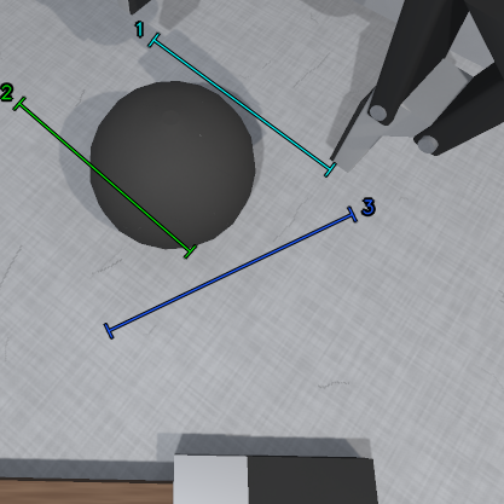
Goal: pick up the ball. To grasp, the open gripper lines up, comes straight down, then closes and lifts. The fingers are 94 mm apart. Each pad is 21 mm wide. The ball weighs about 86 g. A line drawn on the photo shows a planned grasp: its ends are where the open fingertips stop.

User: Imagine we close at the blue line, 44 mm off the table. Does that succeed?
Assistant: No.
